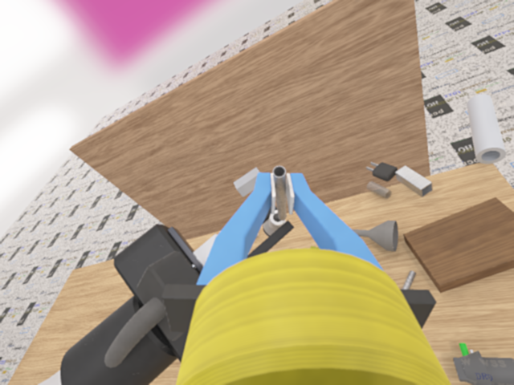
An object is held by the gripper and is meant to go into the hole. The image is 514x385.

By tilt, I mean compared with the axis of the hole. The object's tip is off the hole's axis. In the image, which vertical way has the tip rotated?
Down

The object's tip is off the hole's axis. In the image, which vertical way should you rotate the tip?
Up

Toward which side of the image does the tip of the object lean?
Right

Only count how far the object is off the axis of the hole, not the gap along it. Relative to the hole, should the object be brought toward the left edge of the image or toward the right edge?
It should be brought toward the left edge.

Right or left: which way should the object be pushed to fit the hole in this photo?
It should be pushed to the left.
